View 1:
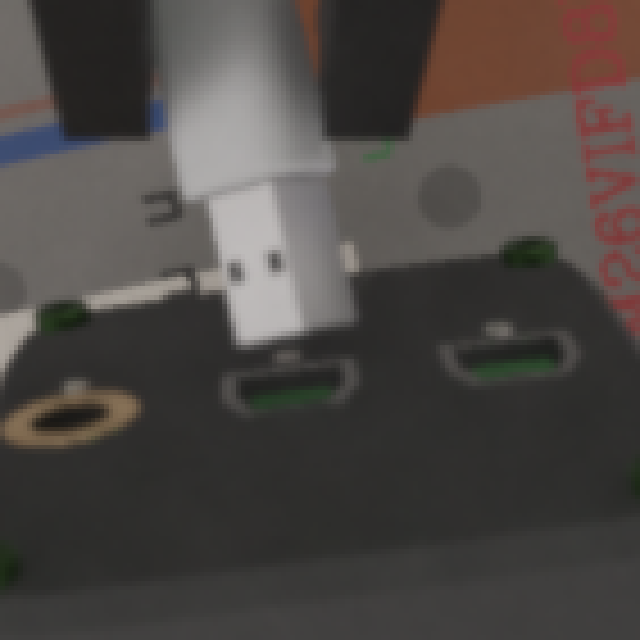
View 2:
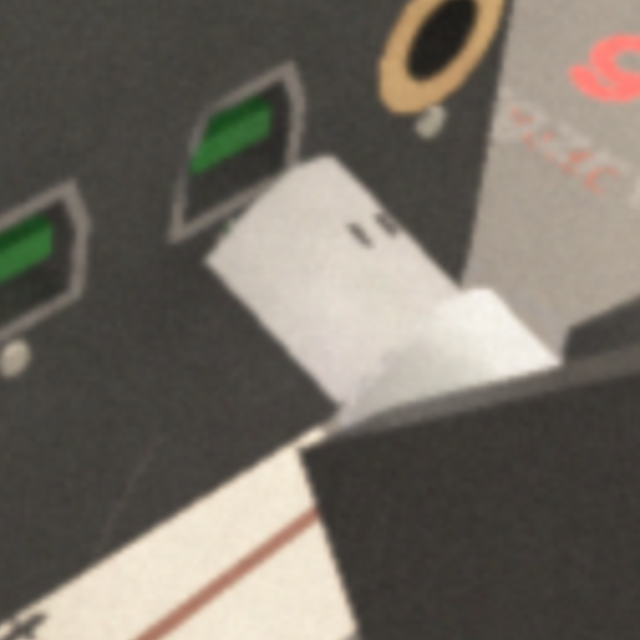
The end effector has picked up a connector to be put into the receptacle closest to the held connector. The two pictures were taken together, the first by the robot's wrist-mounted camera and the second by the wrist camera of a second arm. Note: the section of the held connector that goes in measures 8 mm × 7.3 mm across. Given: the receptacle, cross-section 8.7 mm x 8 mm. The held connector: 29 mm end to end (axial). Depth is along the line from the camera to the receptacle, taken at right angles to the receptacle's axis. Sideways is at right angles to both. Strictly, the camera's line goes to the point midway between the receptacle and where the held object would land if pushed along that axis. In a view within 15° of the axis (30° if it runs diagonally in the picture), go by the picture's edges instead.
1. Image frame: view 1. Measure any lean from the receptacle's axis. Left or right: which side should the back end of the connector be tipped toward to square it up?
Right
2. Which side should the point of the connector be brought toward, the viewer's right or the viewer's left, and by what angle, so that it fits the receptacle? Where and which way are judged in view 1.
The viewer's left, 4°
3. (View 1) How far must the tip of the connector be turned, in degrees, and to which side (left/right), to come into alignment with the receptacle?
4 degrees, left
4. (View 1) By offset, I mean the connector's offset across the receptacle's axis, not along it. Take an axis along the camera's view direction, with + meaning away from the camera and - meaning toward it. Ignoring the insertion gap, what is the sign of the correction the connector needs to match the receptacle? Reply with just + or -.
-
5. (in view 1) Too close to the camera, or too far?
Too far.
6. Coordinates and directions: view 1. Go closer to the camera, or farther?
Closer.
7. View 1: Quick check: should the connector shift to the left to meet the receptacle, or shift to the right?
It should shift to the left.
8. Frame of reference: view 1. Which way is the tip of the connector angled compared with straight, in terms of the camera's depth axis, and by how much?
Toward the camera, 19°
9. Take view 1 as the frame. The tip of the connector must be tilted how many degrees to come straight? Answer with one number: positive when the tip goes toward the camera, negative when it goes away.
-19°
